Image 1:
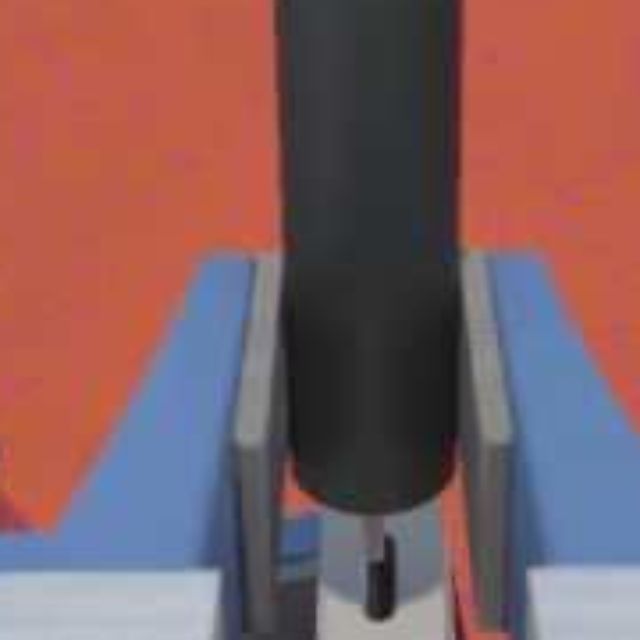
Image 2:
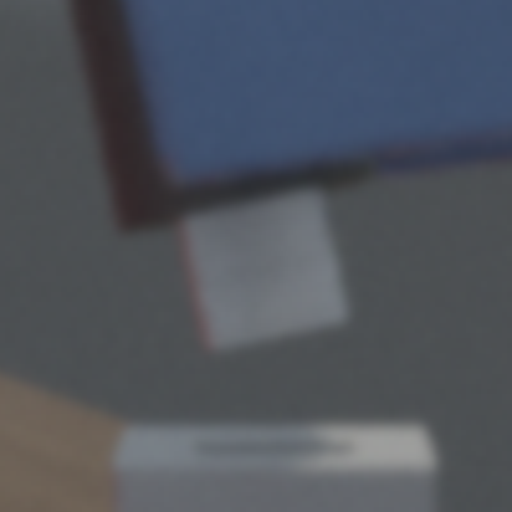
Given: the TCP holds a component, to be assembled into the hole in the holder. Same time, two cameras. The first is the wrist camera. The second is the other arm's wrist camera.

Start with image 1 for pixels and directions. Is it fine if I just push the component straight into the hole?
Not yet. Swing the component's rear end 10.0° to the left and 10.8° nearer to the camera, pivoting on its tip. Turn it 2.2° clockwise, as seen from its rear end. Then guide it straight in.
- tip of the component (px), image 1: (374, 530)
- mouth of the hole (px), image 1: (380, 576)
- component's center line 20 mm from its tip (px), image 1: (371, 305)
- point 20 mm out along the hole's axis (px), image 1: (340, 400)
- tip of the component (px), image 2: (276, 334)
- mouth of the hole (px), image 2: (274, 447)
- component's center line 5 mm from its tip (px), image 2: (255, 238)
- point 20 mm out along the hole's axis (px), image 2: (274, 50)
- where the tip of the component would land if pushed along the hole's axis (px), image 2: (276, 445)
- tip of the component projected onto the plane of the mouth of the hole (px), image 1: (384, 577)
